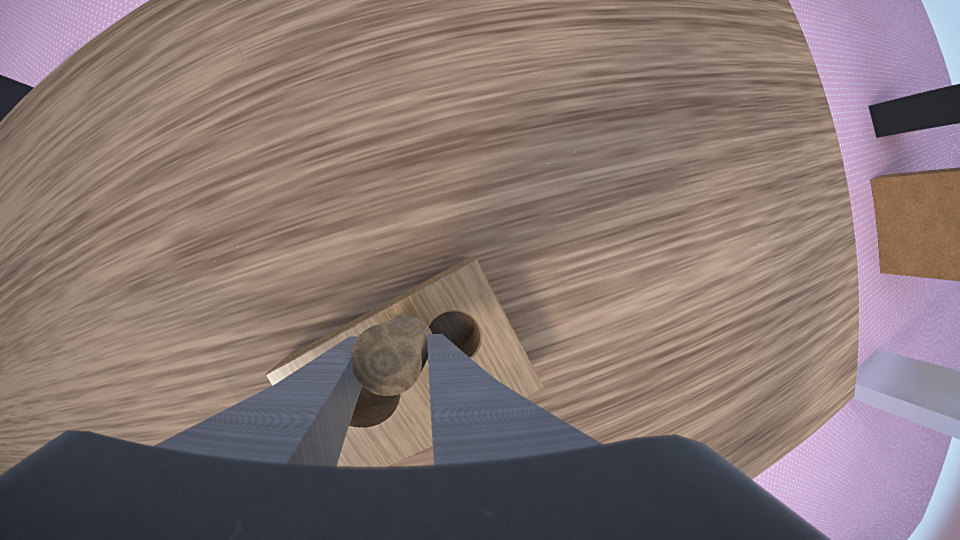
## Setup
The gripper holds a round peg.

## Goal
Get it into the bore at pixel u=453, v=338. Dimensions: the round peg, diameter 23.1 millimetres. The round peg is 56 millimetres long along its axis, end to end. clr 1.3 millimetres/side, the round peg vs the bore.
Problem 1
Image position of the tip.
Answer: [408, 341]
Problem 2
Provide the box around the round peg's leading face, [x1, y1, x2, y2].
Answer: [383, 316, 433, 366]
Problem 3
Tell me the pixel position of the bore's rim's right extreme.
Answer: [480, 337]
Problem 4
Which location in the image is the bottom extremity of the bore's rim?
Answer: [453, 363]
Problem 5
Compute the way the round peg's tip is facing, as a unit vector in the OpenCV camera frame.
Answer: [-0.04, 0.08, 1.00]
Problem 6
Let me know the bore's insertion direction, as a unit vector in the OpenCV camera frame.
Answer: [-0.12, -0.06, 0.99]
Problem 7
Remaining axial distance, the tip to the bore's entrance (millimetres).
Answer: Can't tell exactly from nearly end-on: probably 1 to 21 mm. A look from the side would help.
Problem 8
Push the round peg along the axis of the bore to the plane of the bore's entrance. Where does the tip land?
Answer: [409, 337]
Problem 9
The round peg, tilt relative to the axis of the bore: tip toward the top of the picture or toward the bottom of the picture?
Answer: Down
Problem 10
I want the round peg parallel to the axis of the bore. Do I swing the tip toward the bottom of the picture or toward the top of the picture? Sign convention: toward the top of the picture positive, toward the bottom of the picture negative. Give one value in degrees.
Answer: 8
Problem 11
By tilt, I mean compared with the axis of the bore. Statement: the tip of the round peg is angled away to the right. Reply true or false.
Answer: true
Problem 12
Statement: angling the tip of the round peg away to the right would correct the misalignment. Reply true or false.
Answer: false
